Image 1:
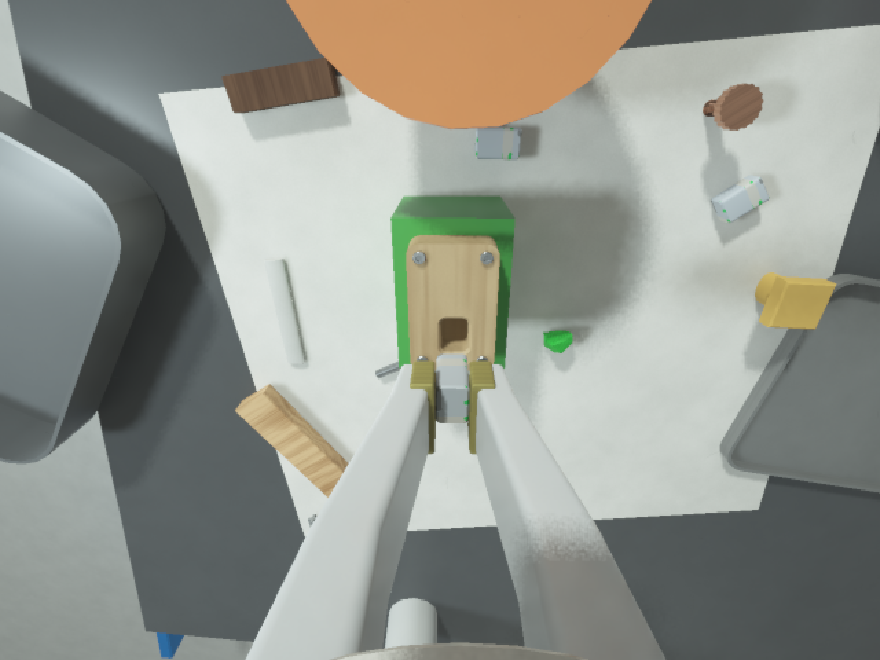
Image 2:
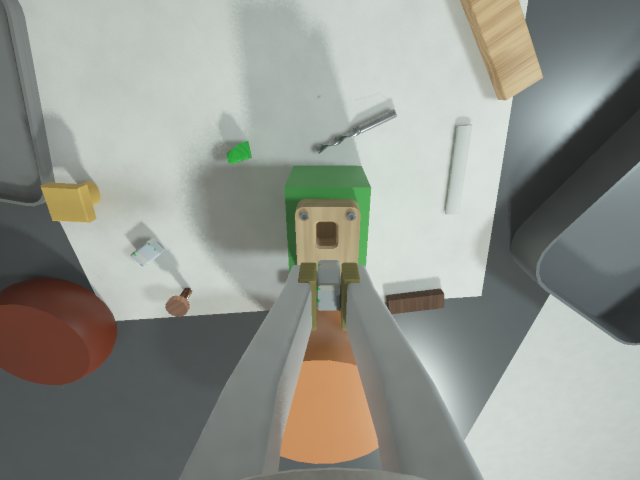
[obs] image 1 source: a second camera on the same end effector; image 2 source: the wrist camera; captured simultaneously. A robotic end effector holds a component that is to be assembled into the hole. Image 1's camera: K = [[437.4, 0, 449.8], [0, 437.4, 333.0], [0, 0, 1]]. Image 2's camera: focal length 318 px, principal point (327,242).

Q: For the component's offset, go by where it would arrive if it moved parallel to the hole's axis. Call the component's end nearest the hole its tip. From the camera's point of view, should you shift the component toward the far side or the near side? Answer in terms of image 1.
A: The far side

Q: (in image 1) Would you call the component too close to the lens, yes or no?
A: Yes

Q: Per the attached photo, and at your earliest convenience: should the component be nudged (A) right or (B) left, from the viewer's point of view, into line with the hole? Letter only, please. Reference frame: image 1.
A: A
